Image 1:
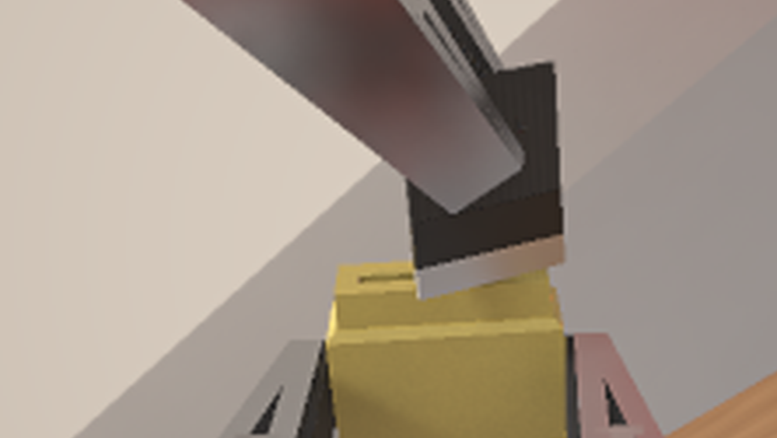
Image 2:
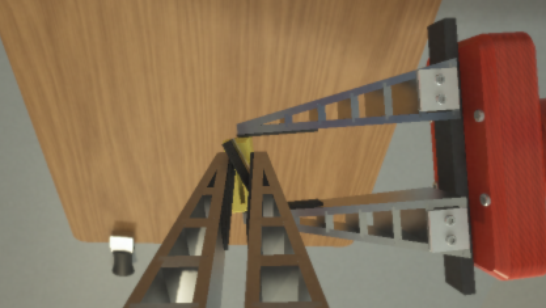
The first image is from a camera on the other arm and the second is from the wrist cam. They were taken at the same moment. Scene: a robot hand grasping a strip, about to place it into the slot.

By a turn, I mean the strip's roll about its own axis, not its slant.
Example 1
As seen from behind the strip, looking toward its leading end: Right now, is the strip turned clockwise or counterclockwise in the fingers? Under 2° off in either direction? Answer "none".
Counterclockwise
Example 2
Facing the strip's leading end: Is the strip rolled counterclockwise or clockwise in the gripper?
Clockwise
